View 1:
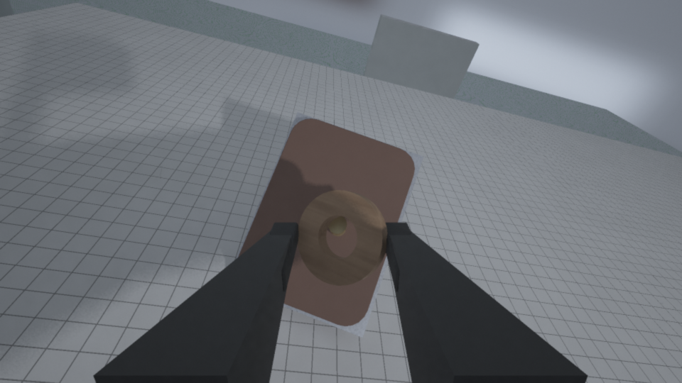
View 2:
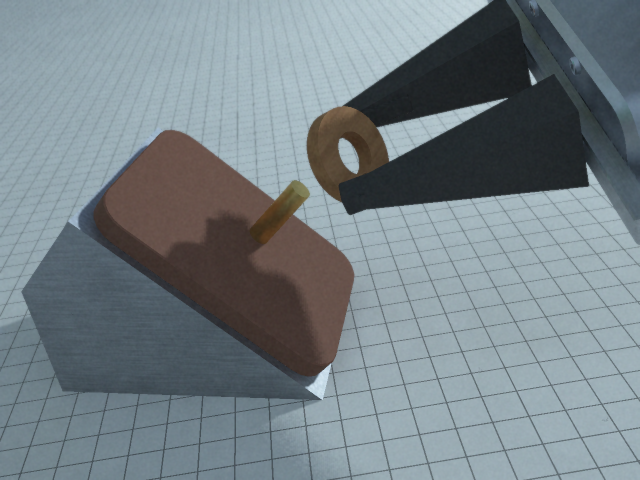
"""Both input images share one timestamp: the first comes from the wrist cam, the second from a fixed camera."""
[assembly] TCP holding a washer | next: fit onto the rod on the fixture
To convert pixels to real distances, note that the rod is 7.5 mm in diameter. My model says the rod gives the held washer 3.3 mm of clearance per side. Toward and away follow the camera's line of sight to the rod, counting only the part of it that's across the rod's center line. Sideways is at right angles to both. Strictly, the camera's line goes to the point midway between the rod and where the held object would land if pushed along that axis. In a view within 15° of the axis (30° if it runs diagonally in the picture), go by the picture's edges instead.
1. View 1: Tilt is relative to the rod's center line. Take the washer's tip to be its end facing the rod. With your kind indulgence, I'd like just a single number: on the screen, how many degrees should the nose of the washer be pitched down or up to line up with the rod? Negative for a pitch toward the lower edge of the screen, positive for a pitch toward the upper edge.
-5°
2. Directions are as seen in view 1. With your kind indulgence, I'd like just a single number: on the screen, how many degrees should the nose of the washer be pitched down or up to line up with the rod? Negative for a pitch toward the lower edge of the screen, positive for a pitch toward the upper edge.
-5°
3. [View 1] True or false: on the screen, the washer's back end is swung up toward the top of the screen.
False
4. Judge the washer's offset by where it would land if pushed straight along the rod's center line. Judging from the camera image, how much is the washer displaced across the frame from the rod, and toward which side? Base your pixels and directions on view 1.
3 mm toward the right
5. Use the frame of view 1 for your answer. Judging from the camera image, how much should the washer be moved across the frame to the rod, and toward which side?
3 mm toward the left
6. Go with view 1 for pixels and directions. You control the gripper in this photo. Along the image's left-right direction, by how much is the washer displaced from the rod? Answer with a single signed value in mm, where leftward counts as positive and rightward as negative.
-3 mm
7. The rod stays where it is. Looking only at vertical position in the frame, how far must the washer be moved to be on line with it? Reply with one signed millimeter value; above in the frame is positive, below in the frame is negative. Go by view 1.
+6 mm
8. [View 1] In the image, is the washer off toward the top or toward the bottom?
Bottom
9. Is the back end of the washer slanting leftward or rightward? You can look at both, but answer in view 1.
It slants leftward.
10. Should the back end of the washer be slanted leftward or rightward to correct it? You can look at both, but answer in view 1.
It should be slanted rightward.
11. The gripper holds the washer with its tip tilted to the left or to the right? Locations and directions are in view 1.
The tip is tilted to the right.
